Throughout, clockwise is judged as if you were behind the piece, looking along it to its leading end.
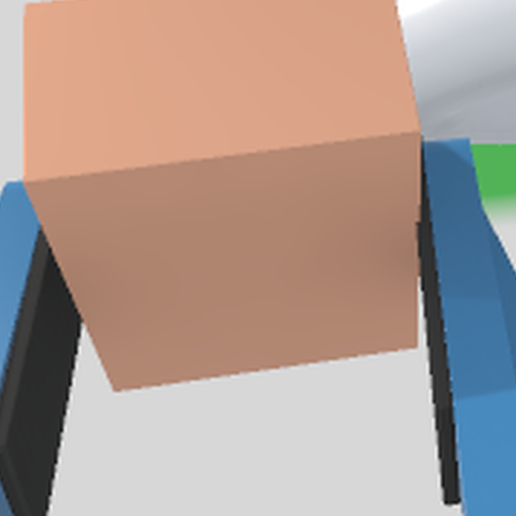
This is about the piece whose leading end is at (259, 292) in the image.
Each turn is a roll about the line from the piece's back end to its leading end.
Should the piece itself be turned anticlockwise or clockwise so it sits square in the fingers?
clockwise
